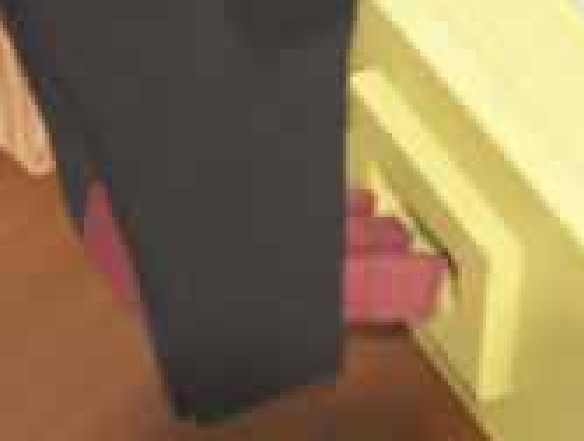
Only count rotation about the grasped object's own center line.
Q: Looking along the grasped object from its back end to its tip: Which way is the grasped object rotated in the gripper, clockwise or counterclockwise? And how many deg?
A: Counterclockwise, 11°

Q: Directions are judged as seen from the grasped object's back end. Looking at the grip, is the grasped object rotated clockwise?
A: No
